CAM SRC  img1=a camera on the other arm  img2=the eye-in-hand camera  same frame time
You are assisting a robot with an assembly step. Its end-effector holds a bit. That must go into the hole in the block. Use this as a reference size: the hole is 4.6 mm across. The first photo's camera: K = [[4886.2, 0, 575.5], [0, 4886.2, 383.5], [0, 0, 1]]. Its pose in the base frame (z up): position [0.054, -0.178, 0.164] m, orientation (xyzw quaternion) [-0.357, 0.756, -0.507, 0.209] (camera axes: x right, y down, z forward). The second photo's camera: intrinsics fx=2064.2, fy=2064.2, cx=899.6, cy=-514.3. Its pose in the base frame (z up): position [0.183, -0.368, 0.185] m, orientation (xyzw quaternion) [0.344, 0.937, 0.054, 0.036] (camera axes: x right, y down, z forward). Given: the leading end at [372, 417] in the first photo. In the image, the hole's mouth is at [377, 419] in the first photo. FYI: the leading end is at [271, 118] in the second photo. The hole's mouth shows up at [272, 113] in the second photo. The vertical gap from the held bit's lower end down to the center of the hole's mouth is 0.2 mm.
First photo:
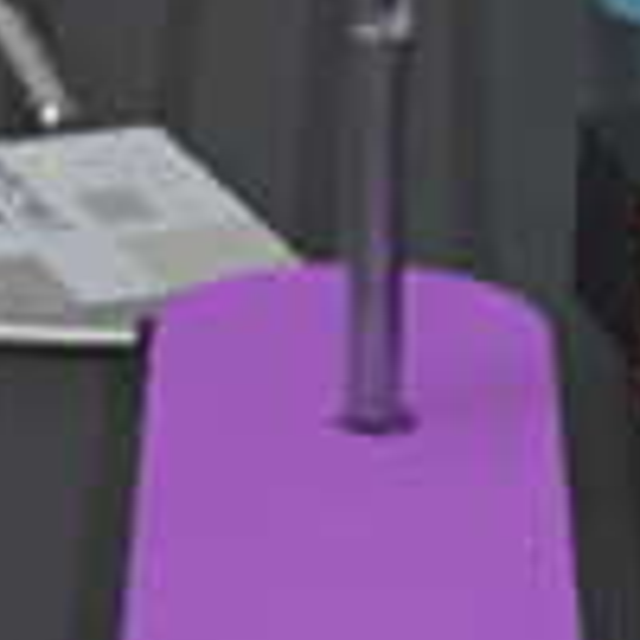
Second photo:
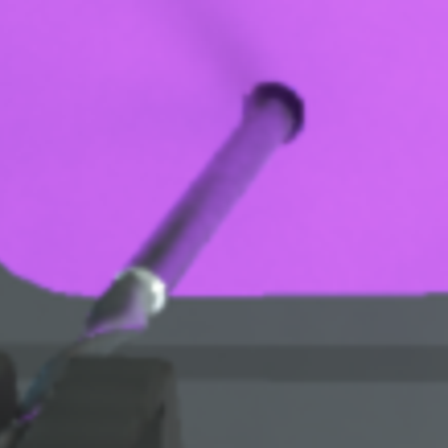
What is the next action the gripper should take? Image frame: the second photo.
It's lined up and straight, so slide it straight in.
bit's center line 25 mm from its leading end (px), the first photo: [384, 29]
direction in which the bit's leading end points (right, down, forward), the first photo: [-0.04, 0.92, 0.40]
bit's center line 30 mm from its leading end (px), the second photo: [102, 337]
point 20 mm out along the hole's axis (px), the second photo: [168, 247]
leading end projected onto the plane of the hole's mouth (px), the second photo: [272, 117]
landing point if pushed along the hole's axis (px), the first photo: [372, 419]
